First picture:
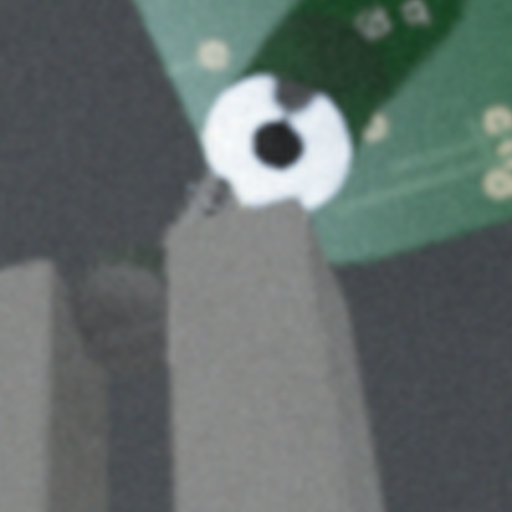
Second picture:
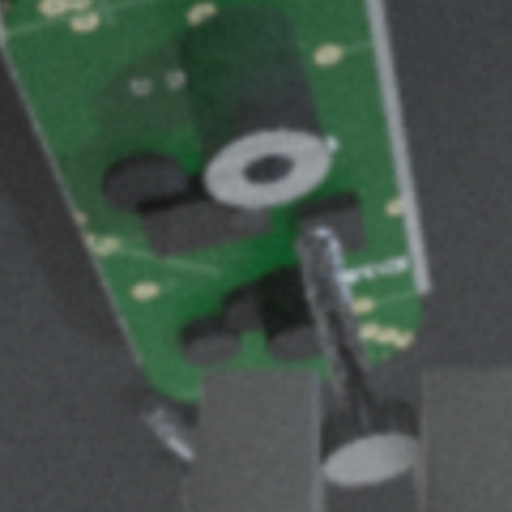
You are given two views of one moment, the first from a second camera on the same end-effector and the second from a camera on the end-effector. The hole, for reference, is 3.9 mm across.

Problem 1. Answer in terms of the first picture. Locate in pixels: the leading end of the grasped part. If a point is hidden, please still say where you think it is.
[217, 192]
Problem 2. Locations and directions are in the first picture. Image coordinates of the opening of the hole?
[277, 145]
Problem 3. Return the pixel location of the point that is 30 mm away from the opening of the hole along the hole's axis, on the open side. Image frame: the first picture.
[140, 364]
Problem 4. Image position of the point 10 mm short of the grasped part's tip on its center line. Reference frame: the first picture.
[168, 260]
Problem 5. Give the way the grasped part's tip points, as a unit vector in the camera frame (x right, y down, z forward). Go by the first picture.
[0.33, -0.46, 0.83]
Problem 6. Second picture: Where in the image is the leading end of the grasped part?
[315, 239]
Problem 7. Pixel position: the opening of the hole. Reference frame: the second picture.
[268, 169]
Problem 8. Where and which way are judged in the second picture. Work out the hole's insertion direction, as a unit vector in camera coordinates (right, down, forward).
[-0.21, -0.87, 0.44]
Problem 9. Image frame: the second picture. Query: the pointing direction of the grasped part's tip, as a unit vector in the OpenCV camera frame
[-0.23, -0.88, 0.43]
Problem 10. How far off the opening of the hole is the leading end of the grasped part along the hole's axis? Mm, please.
6.6 mm
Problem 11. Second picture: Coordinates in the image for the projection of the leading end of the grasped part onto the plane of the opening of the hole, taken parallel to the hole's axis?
[297, 165]
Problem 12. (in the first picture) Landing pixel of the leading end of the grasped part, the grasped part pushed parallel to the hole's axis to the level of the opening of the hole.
[245, 149]
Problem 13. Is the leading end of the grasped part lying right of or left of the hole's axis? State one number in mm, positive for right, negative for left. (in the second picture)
+2.2
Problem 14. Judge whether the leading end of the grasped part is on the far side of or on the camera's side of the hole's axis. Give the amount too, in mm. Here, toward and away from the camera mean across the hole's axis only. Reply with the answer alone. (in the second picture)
0.4 mm to the far side
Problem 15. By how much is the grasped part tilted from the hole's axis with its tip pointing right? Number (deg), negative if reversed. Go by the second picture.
-1.0
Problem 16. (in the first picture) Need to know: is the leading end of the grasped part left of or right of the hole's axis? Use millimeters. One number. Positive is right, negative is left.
-2.1
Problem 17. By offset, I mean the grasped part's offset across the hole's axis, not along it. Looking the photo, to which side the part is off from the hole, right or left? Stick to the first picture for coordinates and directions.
Left
